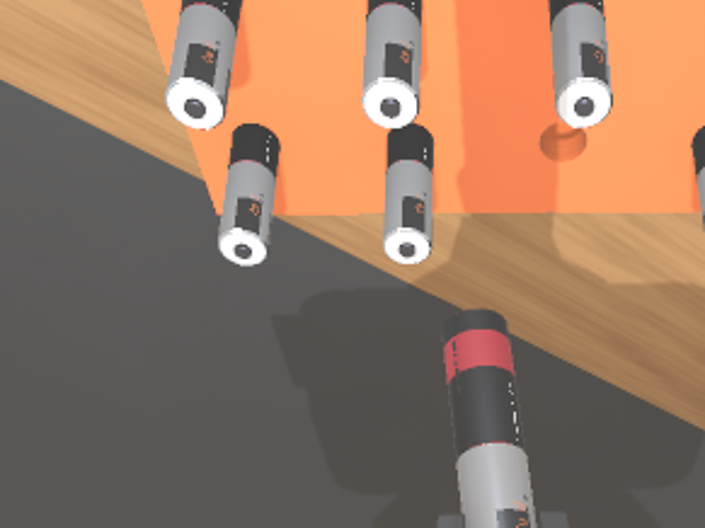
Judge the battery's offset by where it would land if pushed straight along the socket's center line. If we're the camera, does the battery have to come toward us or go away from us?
away from us
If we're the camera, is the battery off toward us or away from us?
toward us
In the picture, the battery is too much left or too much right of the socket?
Too much left
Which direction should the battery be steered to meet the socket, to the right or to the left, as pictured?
It should be steered to the right.
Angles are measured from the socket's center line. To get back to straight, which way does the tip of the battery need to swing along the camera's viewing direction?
Away from the camera
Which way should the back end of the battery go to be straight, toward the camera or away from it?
Toward the camera, by 4°.
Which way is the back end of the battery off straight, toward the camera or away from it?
Away from the camera, by 4°.
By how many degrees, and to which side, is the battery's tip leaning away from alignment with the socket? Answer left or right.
5 degrees, left
